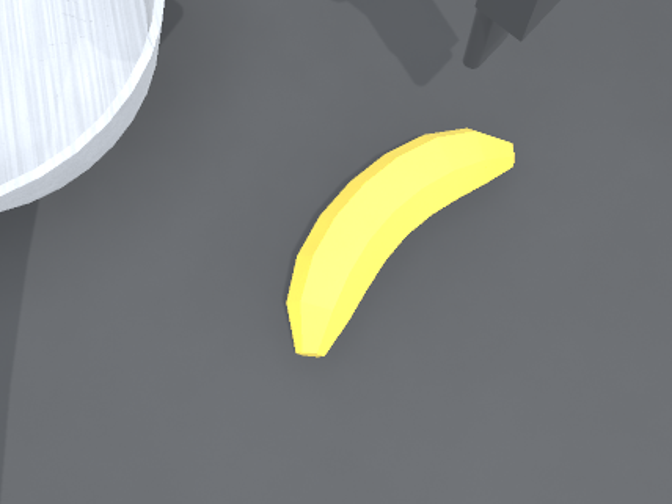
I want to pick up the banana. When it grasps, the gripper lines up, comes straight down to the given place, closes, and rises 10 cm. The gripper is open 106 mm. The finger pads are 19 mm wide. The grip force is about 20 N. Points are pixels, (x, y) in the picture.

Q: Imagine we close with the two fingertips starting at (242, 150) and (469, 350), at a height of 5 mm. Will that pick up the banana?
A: Yes.
